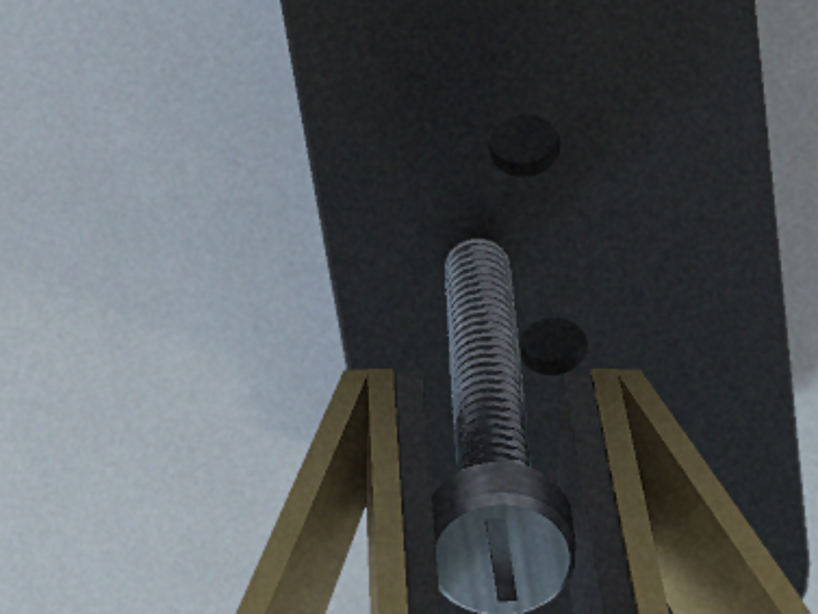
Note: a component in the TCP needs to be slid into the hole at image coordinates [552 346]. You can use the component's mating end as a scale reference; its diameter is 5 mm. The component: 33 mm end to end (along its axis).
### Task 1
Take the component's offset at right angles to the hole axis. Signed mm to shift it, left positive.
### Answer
-5 mm

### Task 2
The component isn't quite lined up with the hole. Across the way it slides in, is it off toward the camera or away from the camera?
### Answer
toward

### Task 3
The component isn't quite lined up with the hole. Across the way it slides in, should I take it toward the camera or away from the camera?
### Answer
away

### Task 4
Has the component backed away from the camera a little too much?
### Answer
No
